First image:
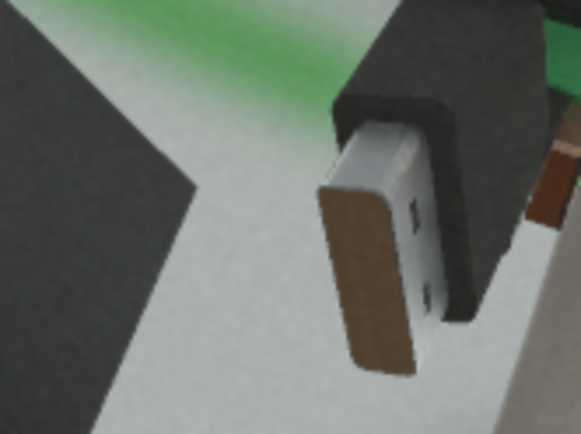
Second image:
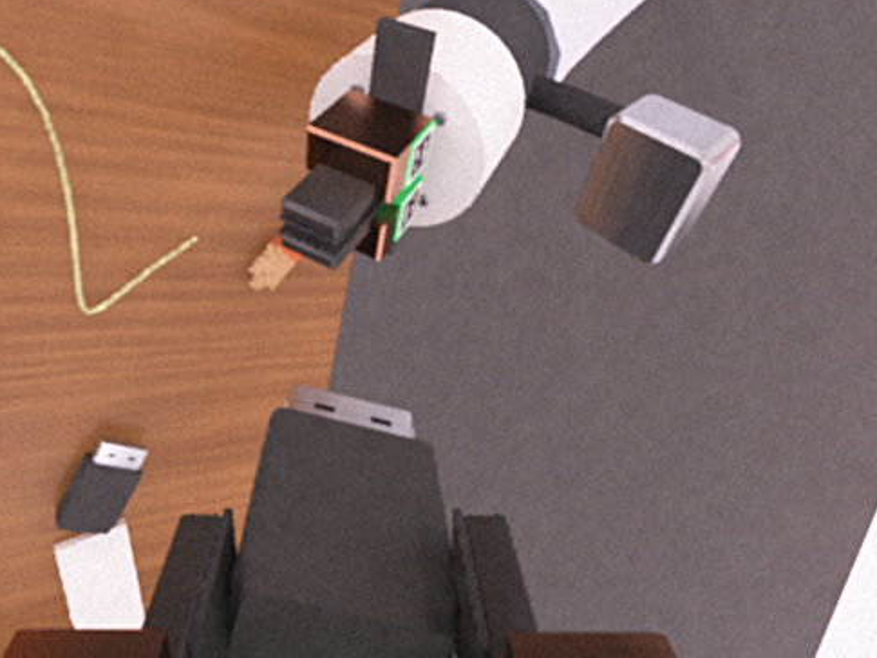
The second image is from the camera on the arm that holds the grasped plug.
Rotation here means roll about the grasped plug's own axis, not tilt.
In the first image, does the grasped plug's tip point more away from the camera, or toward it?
toward
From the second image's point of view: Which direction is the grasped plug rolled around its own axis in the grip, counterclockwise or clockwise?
clockwise
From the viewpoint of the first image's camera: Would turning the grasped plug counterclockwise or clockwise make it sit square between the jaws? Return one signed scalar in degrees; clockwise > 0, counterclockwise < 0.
17
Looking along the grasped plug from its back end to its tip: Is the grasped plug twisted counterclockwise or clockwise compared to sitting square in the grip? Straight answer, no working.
clockwise
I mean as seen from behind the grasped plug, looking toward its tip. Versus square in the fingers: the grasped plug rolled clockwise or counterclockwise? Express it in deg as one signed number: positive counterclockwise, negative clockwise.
-17
